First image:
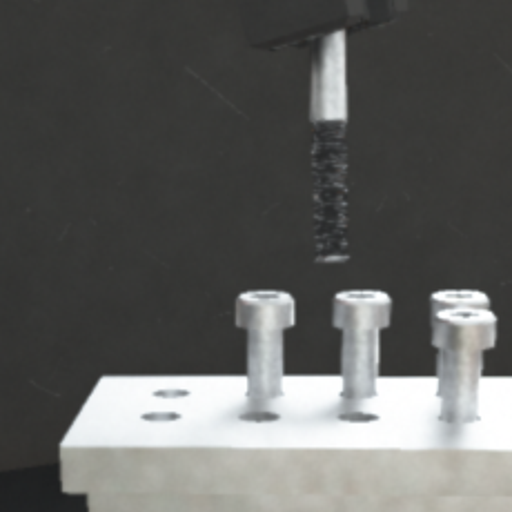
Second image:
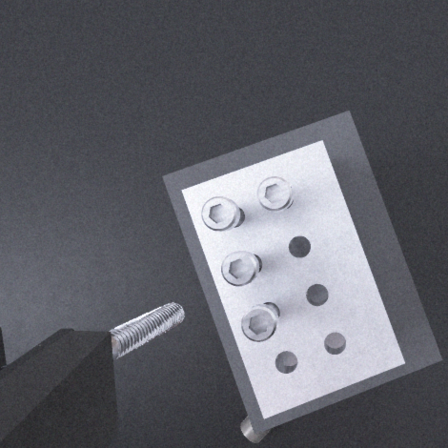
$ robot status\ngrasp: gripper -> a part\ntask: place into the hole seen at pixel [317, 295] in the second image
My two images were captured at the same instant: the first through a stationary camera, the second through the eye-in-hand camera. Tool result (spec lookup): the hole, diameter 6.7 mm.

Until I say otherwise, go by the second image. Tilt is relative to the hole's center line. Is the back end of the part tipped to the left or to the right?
left

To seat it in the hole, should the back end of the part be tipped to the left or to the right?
right

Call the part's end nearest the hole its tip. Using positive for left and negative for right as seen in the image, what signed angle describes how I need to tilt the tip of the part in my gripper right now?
12.0°

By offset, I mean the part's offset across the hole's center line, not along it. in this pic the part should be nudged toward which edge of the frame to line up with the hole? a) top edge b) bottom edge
a

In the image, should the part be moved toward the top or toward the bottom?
Top

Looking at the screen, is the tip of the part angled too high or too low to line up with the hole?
Too high

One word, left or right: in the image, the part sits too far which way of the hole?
left

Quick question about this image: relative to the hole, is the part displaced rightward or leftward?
It's displaced leftward.
